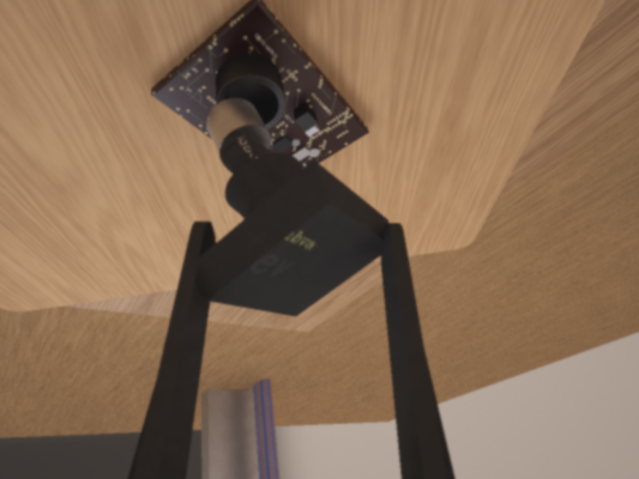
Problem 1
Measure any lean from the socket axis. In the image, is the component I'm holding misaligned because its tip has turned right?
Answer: No
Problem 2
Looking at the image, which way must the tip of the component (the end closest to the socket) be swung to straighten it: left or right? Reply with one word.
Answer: right
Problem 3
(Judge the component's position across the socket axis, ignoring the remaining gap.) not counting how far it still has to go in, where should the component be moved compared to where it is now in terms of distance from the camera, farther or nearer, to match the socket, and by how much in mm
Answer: nearer, 1.7 mm
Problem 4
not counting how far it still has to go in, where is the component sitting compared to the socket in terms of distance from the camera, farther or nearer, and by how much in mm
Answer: farther, 1.7 mm
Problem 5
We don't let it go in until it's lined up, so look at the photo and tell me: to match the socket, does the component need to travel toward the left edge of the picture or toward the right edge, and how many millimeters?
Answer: Toward the right edge, 8.4 mm
